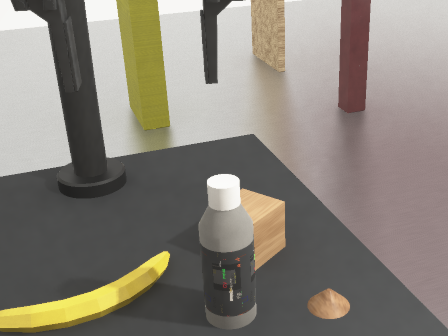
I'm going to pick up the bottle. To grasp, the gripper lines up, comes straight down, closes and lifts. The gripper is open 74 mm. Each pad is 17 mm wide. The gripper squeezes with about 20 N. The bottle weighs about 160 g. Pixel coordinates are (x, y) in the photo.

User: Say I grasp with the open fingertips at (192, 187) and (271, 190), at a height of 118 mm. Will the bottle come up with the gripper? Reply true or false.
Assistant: false
